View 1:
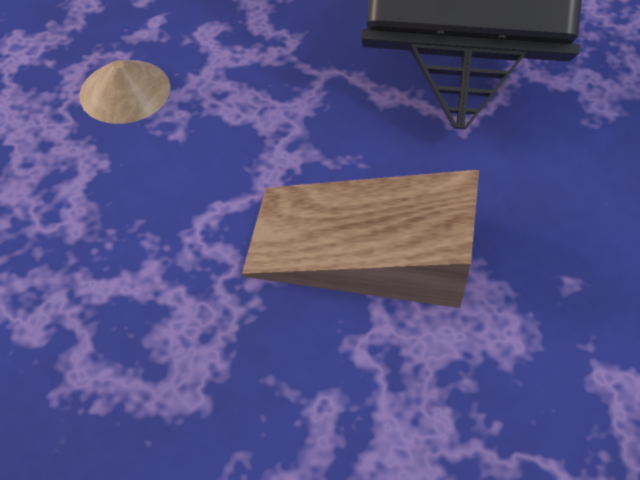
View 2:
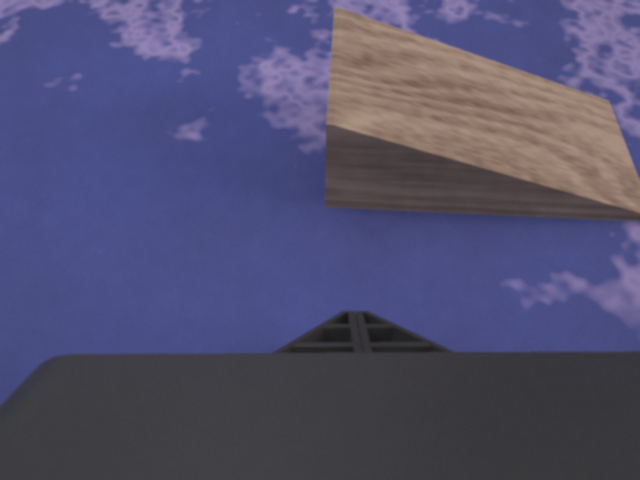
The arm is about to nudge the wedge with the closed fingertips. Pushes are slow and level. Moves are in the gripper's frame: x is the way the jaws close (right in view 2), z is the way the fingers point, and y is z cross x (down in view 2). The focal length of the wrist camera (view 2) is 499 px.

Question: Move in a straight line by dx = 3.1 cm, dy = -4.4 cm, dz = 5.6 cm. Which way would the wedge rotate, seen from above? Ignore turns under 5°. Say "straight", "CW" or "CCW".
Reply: straight
